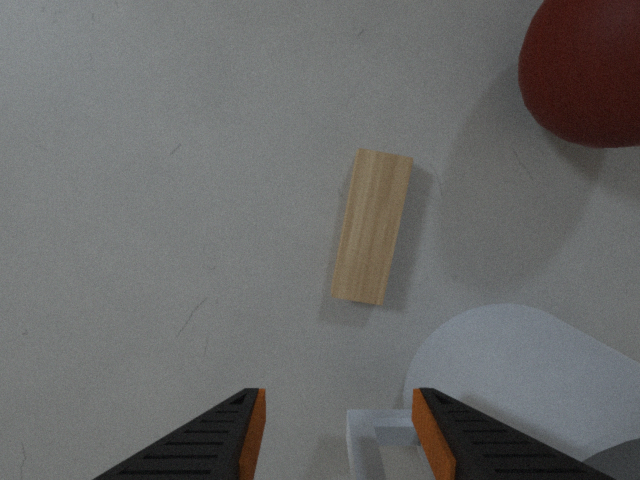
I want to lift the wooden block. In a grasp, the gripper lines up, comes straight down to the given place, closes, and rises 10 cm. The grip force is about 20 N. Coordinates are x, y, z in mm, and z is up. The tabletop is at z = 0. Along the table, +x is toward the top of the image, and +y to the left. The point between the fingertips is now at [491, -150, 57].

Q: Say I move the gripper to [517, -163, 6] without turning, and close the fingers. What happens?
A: It's held firmly, and lifts cleanly.
